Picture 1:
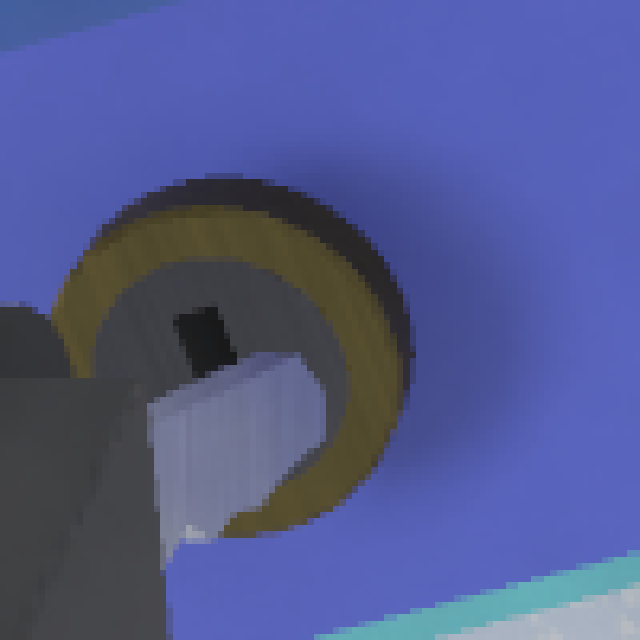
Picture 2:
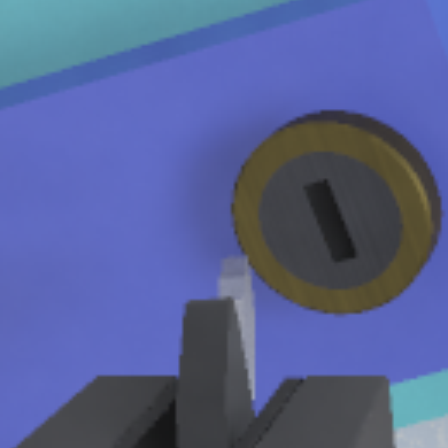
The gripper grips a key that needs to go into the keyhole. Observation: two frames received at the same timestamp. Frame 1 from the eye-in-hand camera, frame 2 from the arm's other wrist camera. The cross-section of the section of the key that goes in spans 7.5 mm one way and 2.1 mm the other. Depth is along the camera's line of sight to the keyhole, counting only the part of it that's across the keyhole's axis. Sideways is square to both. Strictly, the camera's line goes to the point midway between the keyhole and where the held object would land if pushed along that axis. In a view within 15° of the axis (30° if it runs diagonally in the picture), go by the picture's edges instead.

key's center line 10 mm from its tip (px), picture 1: [214, 462]
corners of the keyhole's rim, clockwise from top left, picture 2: [302, 185], [327, 178], [358, 256], [334, 263]
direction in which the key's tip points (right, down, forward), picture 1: [0.26, -0.23, 0.94]
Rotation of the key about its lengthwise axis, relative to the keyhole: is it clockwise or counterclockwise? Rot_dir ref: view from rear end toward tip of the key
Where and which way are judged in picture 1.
clockwise
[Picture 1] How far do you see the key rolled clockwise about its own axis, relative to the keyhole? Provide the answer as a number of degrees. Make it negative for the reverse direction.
16
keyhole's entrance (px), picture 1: [220, 378]
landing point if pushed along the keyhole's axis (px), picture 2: [266, 238]
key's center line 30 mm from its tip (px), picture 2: [231, 441]
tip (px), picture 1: [307, 414]
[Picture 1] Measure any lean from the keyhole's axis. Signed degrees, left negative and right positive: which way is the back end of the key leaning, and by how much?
-17°
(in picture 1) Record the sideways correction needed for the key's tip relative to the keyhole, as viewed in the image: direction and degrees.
Left, 17°
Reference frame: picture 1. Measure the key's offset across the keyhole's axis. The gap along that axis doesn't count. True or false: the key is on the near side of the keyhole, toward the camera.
True
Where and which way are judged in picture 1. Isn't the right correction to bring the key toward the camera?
No
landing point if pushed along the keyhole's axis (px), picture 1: [337, 347]
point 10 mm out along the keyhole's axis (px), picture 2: [302, 252]
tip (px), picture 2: [237, 268]
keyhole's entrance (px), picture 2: [330, 221]
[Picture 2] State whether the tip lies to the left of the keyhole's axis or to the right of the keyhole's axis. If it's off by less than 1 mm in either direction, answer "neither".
left
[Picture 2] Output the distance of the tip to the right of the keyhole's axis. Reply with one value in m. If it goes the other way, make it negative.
-0.006
